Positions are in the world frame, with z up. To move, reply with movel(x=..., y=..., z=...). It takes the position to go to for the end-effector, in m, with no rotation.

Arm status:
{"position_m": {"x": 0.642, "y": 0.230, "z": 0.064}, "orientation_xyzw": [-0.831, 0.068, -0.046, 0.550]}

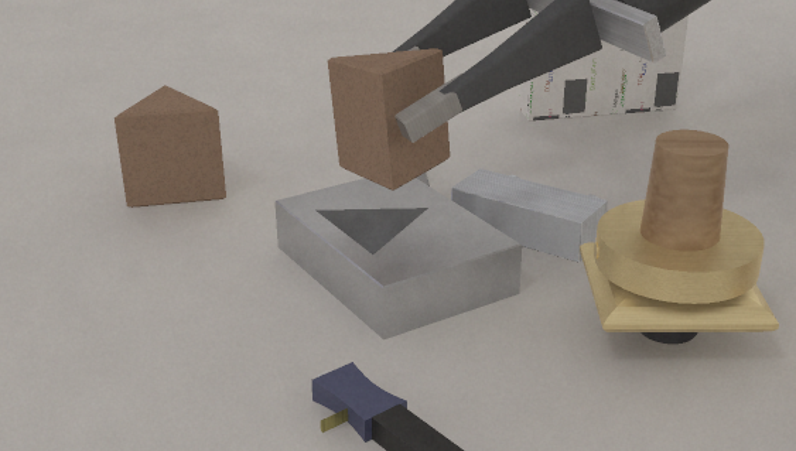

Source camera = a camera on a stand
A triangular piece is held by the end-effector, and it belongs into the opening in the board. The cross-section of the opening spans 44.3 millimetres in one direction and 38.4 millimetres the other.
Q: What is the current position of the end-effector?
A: {"x": 0.642, "y": 0.230, "z": 0.064}
